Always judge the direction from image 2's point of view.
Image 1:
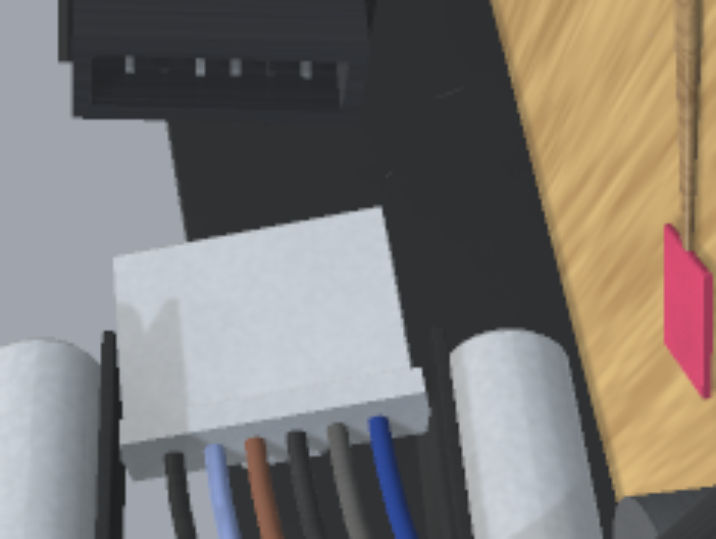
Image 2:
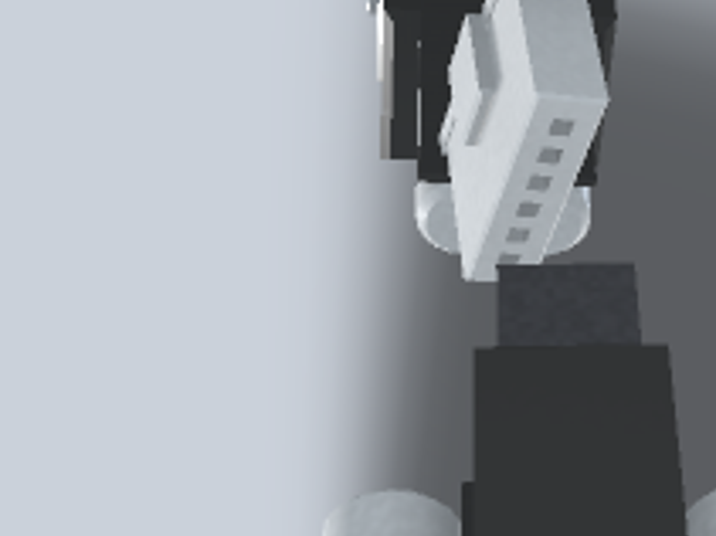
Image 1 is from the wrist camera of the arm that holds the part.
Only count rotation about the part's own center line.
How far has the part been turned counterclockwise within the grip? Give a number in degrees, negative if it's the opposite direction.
-11
